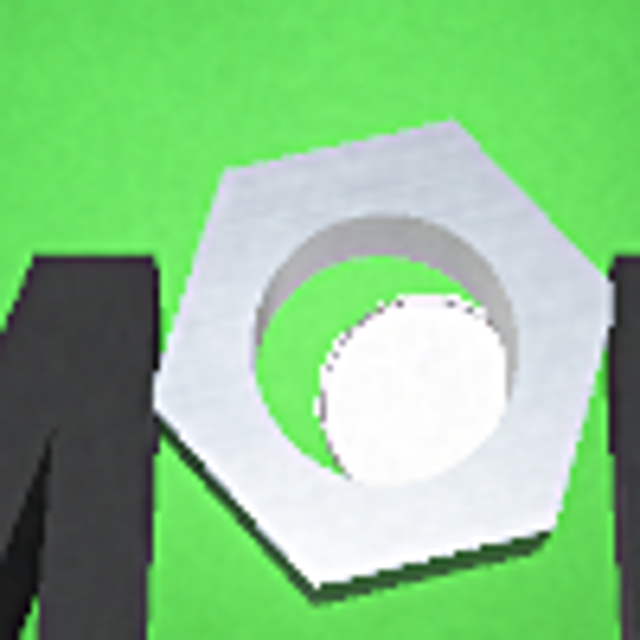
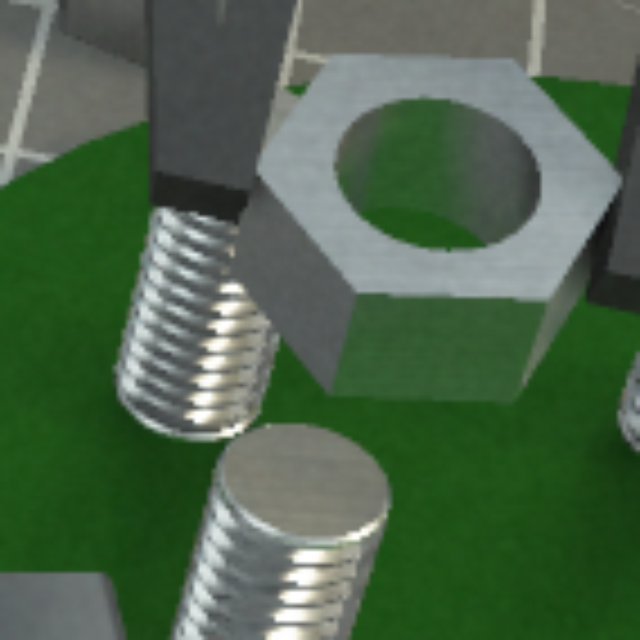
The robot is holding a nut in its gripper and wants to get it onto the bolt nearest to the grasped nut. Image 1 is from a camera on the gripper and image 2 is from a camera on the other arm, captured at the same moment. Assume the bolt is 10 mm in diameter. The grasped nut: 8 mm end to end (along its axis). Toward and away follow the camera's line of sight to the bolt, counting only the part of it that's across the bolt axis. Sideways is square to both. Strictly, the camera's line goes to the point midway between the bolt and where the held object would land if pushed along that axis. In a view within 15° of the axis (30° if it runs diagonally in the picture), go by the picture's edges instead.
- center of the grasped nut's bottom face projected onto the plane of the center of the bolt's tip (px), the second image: [339, 500]
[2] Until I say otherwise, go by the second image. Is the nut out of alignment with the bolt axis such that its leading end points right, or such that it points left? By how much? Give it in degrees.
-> right, 1°
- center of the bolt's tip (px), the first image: [425, 404]
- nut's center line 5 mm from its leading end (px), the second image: [424, 218]
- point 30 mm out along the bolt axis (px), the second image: [431, 53]
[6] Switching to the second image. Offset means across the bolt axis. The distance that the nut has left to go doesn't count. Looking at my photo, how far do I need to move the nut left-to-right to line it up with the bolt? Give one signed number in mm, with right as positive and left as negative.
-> -2.1 mm
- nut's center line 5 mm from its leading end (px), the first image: [383, 361]
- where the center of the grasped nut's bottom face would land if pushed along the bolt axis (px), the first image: [381, 382]
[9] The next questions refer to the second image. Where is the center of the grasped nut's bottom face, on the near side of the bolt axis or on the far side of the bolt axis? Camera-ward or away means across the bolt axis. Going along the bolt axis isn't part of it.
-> near side
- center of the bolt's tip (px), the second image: [305, 479]
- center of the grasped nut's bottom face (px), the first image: [380, 382]
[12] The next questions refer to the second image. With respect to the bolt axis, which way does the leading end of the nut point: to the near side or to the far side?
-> far side
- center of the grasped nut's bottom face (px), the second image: [406, 281]
